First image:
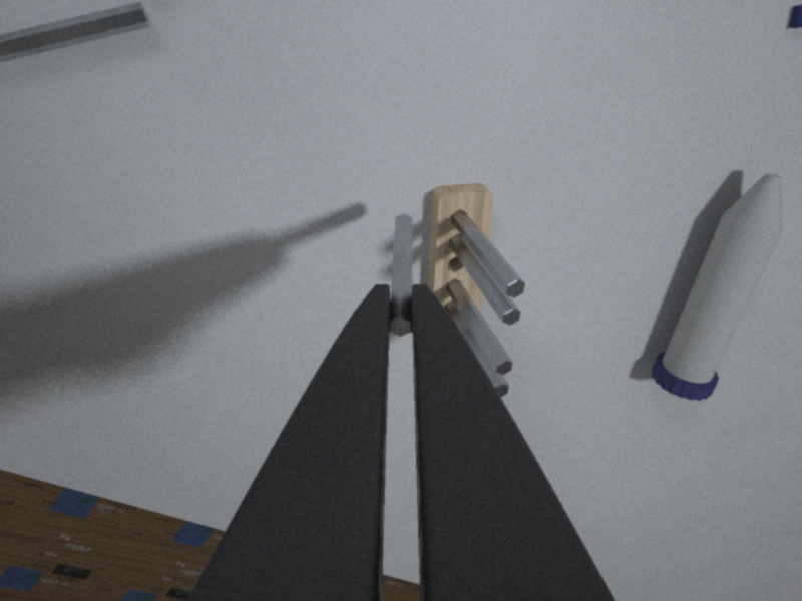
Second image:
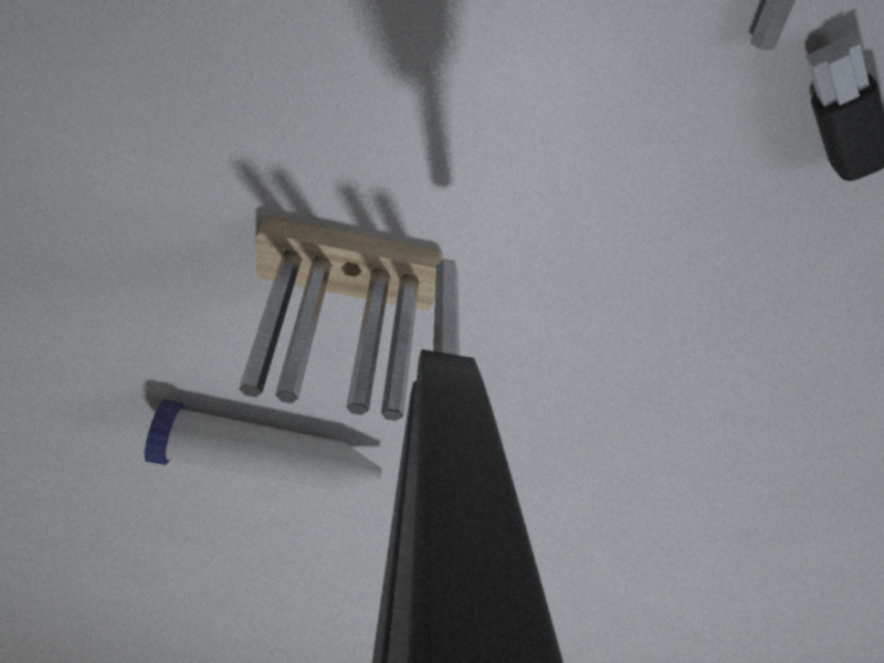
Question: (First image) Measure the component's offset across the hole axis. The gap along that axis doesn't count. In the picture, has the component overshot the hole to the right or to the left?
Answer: It has overshot to the left.
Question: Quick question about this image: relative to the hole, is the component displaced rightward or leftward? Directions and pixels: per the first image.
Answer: It's displaced leftward.
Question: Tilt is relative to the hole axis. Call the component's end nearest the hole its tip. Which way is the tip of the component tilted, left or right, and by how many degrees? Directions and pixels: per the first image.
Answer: Right, 14.4 degrees
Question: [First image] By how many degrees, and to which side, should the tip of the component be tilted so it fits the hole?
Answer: 14.4° to the left
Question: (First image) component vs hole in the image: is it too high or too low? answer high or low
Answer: high
